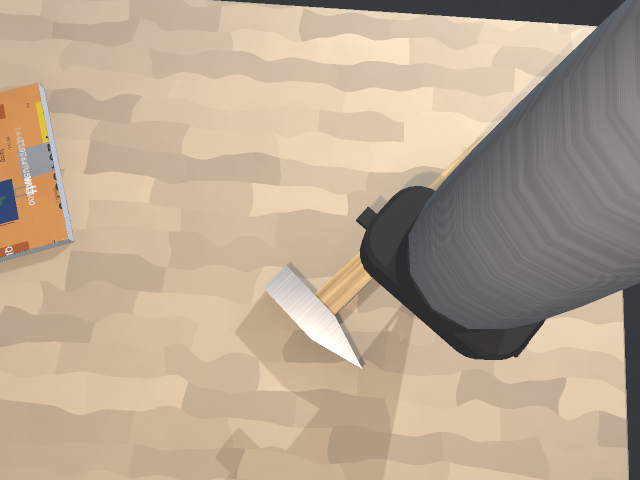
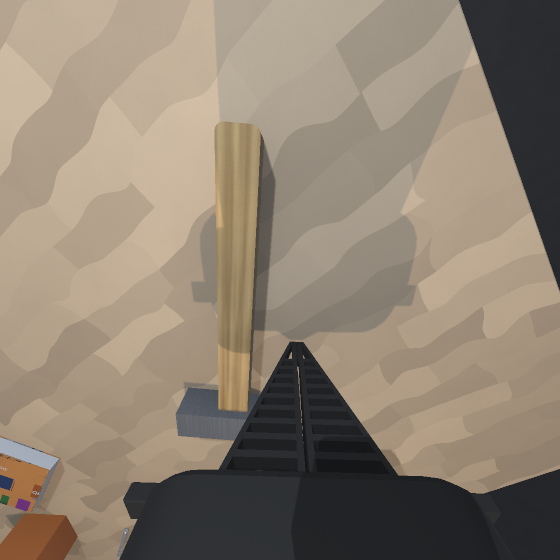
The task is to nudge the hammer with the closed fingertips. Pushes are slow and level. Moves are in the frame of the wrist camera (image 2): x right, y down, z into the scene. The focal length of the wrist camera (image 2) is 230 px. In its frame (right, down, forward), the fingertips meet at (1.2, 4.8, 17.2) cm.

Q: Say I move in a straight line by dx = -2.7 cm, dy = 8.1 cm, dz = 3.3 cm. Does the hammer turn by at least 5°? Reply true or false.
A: true

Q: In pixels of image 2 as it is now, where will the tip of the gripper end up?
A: (263, 425)

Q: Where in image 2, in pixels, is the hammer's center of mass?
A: (231, 403)

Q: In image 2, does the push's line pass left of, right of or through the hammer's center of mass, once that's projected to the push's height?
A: Right of it

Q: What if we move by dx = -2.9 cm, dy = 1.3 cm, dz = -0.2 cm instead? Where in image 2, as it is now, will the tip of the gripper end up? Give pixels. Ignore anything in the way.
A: (257, 362)
